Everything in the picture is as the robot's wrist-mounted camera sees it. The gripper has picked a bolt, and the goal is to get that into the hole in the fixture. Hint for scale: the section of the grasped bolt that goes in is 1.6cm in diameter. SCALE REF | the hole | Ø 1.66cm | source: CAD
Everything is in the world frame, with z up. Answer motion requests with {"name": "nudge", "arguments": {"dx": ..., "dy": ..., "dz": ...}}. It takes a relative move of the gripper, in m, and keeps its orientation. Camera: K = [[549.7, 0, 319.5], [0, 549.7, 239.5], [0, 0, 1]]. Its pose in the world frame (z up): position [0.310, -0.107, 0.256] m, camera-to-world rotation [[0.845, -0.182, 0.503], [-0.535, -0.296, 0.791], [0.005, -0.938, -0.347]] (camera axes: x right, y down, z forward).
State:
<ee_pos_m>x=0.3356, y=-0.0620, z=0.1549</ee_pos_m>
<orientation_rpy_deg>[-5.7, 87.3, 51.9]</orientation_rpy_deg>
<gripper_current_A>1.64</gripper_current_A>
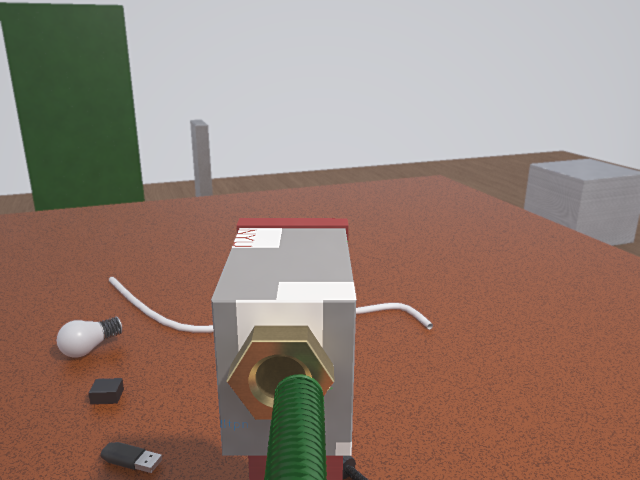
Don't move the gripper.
{"name": "nudge", "arguments": {"dx": 0.0000, "dy": 0.0000, "dz": 0.0000}}
